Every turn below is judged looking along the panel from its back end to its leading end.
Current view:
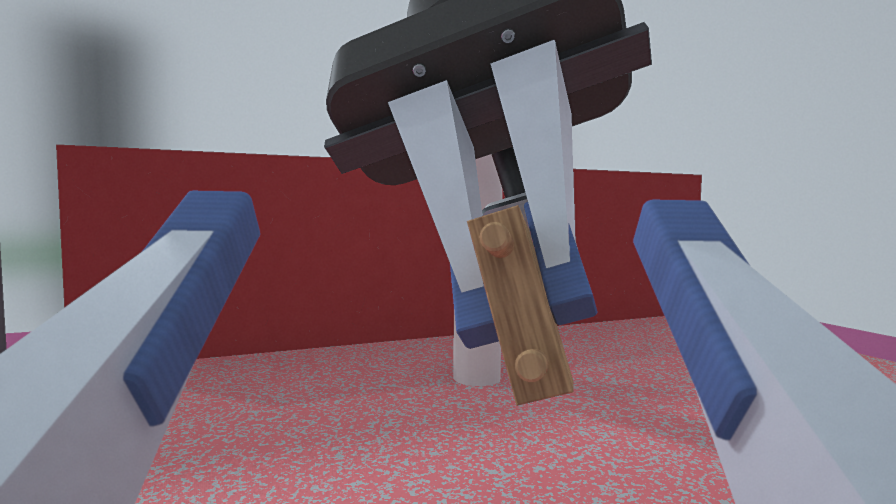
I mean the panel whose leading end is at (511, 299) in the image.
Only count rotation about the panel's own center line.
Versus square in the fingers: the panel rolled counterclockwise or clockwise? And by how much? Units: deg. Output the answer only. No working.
clockwise, 0.1 deg
